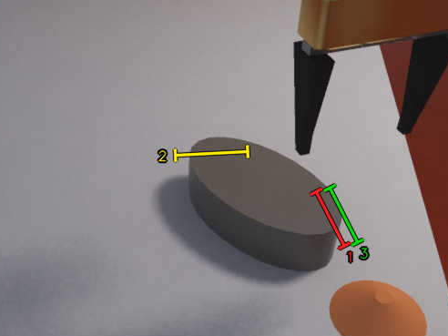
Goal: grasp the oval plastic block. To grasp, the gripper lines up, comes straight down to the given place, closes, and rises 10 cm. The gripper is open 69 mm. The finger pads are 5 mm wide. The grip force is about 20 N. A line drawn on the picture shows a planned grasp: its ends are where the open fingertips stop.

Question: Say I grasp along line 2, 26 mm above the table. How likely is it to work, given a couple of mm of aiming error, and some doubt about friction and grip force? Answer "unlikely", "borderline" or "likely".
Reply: unlikely
